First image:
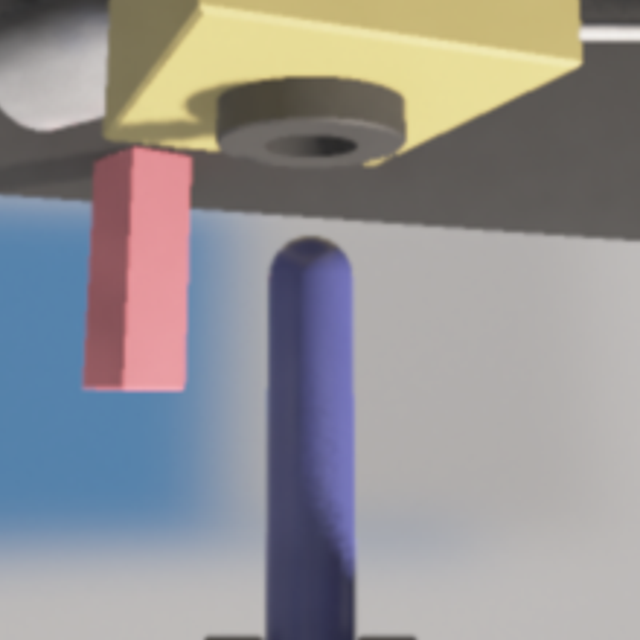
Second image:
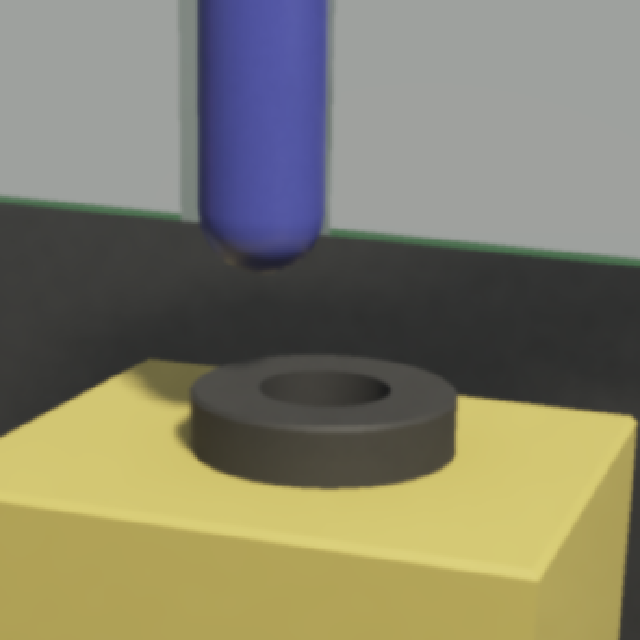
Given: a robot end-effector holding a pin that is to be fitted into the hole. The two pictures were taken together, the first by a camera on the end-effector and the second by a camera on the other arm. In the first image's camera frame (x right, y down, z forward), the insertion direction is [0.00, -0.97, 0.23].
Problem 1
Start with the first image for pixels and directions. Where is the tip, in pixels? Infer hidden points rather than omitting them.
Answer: (310, 236)
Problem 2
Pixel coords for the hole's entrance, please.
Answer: (311, 146)
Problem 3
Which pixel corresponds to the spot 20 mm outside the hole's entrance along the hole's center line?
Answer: (311, 298)
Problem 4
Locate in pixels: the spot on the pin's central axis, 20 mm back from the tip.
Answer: (310, 387)
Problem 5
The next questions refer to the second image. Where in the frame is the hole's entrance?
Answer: (324, 388)
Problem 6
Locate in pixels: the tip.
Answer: (261, 270)
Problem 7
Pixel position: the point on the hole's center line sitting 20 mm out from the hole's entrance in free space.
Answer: (329, 174)
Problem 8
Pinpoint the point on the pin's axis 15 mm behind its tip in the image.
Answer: (262, 103)
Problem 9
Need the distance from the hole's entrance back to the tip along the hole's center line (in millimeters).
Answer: 11.1
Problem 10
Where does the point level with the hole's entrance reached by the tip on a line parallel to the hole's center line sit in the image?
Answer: (260, 387)
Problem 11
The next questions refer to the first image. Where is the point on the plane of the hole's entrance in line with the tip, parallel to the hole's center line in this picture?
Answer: (310, 157)
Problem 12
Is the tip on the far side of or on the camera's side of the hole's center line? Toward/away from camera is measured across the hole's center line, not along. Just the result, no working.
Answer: Far side
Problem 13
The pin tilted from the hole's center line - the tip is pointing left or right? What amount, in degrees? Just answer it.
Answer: 0°
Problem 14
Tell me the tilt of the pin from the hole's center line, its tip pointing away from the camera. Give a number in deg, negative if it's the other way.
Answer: 0
